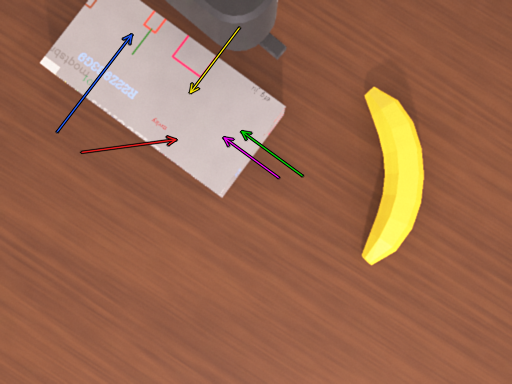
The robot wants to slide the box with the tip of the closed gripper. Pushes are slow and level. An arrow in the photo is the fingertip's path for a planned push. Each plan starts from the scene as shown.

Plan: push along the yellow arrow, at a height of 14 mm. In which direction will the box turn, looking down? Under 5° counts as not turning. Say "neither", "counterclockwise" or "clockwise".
clockwise

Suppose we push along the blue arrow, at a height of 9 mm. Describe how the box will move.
It slides, and turns clockwise by about 35° (seen from above).
